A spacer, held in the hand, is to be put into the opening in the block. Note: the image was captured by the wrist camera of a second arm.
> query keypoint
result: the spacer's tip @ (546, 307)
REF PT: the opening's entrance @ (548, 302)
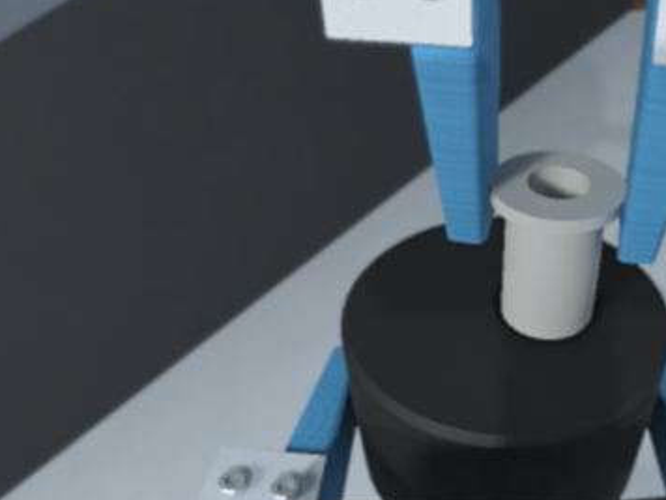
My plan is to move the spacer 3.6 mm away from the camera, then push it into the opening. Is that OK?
Yes. It's already straight, so go ahead.
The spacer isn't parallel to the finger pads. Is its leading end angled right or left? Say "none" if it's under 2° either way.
none
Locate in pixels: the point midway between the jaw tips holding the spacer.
(554, 229)
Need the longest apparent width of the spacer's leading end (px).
90 px
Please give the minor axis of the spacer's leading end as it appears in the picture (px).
59 px
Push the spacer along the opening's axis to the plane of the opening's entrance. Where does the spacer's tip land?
(545, 317)
